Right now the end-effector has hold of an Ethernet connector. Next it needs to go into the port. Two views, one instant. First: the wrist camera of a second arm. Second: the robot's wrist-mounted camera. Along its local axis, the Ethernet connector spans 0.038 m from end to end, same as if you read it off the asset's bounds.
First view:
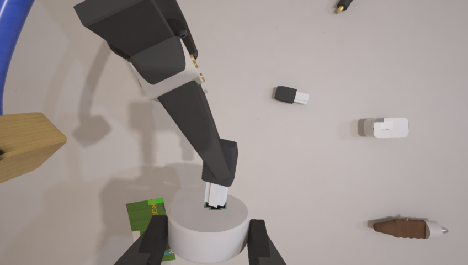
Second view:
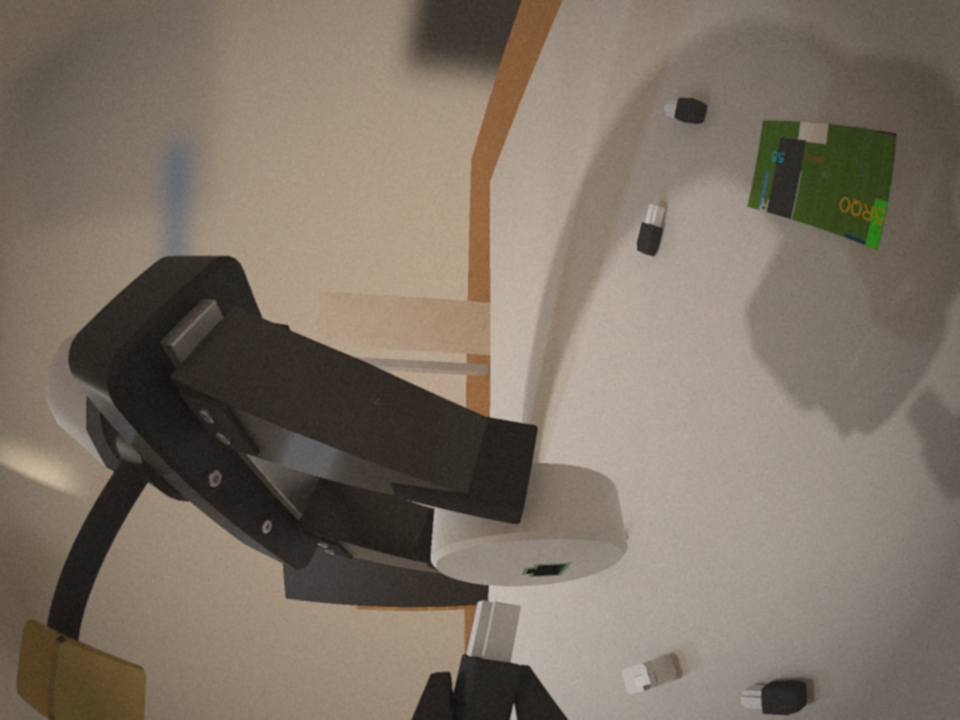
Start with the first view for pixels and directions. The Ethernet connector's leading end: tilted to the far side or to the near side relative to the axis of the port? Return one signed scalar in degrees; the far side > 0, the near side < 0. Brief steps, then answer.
If it were straight, the Ethernet connector would be seen about 62° from end-on
It's seen about 52° from end-on
Its tail end leans 62 - 52 = 10° to the near side, so its leading end points to the far side
=> +10
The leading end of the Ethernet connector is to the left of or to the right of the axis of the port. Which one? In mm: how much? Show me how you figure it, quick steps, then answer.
Leading end at [215, 200], port at [215, 204]
Gap along the axis ≈ 9.2 mm
Pushed straight in, it lands at [214, 215]
Its miss has a component of 0.4 px left
Scale that way ≈ 1.6 px/mm
Offset = 0.4 / 1.6 = 0.2 mm
=> left, 0.2 mm
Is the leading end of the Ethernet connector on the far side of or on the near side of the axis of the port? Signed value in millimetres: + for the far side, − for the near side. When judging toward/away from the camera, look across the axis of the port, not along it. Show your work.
The first view: leading end at [215, 200], port at [215, 204]
The second view: leading end at [501, 604], port at [548, 570]
Let g be the gap along the axis, d the offset away from the first view's camera, and s the offset to the right in the first view
s ≈ -0.2 mm
In the first view it looks 2.0 mm out along the axis: 0.88 g + 0.48 d = 2.0
In the second view it looks -12.5 mm across the axis (right is positive): 0.99 d - 0.16 s = -12.5
Solving: g = 9.2 mm, d = -12.7 mm
=> -12.7
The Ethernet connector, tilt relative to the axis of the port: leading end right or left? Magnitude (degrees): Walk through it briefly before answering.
Leading end at [215, 200]
30 mm back along its center line: [221, 155]
If it were straight, that would be at [218, 151]
The difference has a component of 2.9 px right
At about 1.8 px/mm, that's 2.9 / 1.8 = 1.6 mm
Its tail end leans asin(1.6 / 30) = 3° that way, so its leading end points left
=> left, 3 degrees
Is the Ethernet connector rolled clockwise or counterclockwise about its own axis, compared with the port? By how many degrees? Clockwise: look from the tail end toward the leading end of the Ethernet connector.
clockwise, 15 degrees
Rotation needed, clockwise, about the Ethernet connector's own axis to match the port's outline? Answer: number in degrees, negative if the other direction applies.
-15
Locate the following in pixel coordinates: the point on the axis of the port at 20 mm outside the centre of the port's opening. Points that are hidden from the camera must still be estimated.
[217, 175]
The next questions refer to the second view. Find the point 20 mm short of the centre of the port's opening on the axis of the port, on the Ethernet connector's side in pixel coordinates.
[552, 642]
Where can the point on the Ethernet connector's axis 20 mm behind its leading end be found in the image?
[486, 677]
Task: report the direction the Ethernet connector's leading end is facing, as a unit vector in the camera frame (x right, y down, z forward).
[0.19, -0.72, 0.67]
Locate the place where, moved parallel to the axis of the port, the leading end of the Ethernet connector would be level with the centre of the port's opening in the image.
[501, 571]
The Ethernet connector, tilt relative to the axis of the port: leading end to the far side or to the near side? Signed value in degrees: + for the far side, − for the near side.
-2
